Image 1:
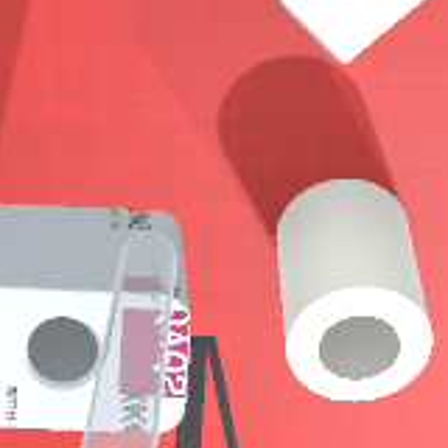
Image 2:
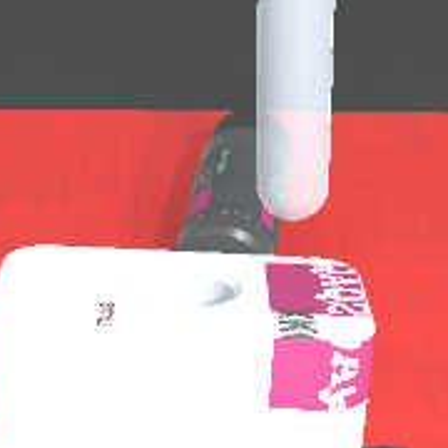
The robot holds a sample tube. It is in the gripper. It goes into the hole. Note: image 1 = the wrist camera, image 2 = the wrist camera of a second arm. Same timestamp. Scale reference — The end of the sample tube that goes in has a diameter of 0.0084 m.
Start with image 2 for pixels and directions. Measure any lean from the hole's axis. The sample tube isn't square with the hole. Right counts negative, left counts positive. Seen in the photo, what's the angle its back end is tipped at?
4°
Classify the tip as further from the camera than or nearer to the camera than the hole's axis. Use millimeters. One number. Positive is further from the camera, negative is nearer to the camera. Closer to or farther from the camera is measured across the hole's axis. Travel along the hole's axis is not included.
+18.5
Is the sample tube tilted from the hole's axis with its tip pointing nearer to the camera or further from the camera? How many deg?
Further, 5°
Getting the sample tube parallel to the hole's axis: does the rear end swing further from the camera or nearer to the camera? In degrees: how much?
Further, 5°
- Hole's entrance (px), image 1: [62, 352]
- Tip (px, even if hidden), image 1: [150, 249]
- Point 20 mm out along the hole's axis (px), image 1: [56, 403]
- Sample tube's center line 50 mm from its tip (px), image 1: [125, 407]
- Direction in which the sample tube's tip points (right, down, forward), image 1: [0.10, -0.46, 0.88]
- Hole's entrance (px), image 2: [183, 283]
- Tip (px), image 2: [292, 216]
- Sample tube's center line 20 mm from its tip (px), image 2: [295, 53]
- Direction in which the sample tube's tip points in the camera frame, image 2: [0.03, 0.88, 0.47]
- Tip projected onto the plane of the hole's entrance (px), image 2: [290, 233]
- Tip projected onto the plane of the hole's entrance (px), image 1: [150, 245]
